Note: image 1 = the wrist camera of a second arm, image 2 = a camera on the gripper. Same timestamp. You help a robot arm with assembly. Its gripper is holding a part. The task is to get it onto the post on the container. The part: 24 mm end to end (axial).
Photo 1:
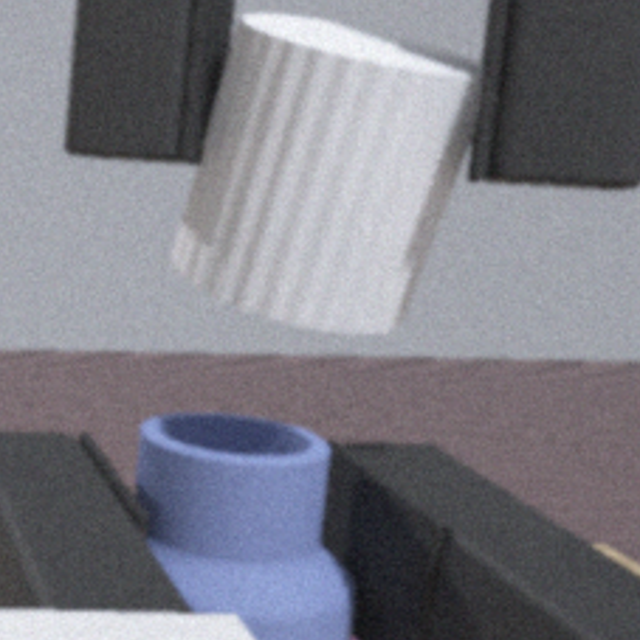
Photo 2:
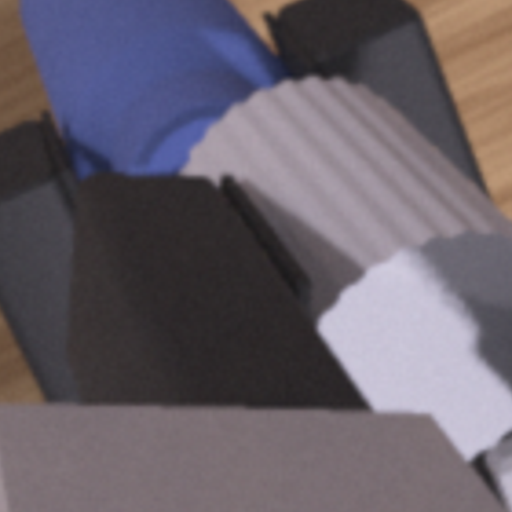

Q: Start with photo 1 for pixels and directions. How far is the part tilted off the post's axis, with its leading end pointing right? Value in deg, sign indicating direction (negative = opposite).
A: -11
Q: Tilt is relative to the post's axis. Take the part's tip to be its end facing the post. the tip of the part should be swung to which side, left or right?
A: right
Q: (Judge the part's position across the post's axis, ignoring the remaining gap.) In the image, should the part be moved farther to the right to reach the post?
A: No
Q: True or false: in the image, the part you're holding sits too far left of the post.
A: False
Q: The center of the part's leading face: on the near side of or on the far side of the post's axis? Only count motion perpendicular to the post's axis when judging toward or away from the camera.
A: Far side
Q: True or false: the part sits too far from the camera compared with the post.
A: True
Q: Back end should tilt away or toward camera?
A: away
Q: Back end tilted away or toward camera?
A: toward
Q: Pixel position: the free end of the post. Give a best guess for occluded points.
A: (233, 434)
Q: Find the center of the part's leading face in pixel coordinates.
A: (285, 284)
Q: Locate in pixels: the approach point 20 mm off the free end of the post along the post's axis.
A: (253, 231)
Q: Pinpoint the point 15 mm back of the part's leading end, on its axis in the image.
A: (332, 139)
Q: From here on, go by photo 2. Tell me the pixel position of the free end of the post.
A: (217, 187)
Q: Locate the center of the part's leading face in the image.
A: (291, 191)
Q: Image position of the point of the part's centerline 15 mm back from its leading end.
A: (375, 289)
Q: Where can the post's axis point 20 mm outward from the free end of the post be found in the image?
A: (268, 275)
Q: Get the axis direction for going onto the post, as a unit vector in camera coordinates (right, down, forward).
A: [-0.04, -0.26, 0.97]
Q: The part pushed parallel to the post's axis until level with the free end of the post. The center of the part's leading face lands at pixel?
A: (252, 134)
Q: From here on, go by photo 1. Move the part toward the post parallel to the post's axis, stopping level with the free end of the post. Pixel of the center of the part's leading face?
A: (270, 426)
